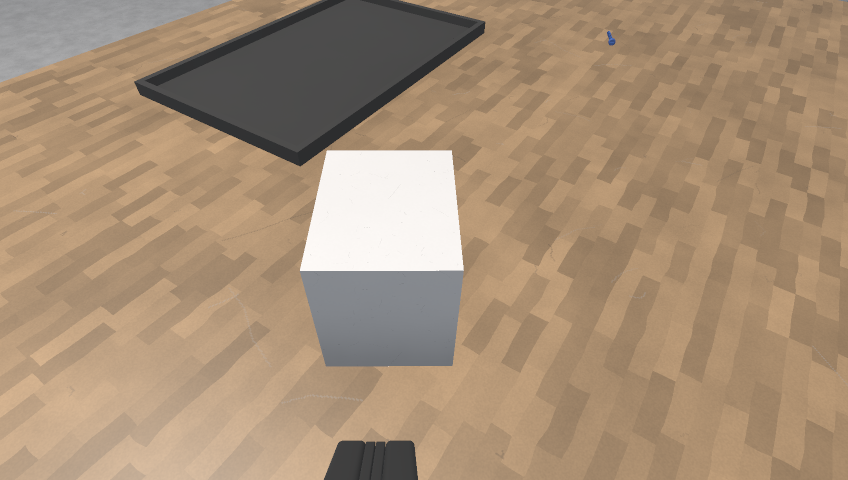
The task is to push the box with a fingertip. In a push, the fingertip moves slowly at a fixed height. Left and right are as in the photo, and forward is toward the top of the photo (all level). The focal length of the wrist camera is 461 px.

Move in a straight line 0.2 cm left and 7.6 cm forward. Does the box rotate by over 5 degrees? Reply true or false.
false

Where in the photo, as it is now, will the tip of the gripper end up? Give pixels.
(385, 250)

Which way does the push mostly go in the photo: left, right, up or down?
up

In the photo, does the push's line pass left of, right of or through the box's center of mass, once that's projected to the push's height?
Through it
